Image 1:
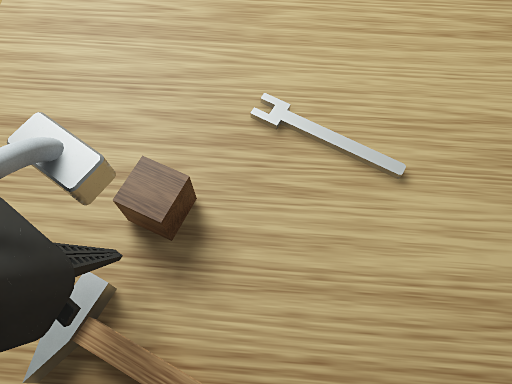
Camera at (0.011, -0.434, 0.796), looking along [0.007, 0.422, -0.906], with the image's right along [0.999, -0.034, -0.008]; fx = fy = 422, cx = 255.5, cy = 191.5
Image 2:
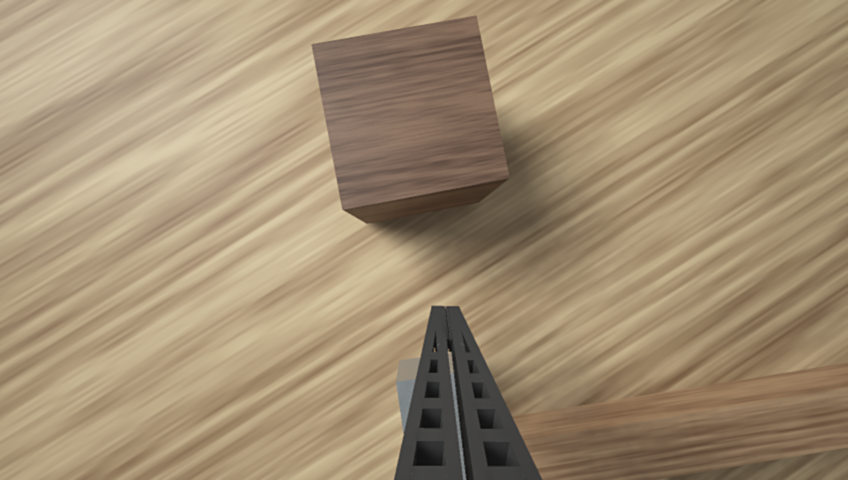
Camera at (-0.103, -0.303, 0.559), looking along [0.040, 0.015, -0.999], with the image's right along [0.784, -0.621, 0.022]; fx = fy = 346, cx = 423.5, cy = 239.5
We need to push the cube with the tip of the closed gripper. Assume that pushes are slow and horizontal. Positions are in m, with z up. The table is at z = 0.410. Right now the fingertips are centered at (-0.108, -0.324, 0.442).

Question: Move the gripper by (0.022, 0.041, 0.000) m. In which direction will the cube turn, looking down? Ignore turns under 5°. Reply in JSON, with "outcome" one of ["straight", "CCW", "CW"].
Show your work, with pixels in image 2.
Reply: The push goes from (444, 311) to (420, 174).
In image 2, it goes mostly up.
The center of mass is at (411, 138). Projected to the push's height, it's at (411, 131).
The push's line passes through the center of mass.
Pushing up, through the center of mass, slides it with almost no turn.
Answer: {"outcome": "straight"}
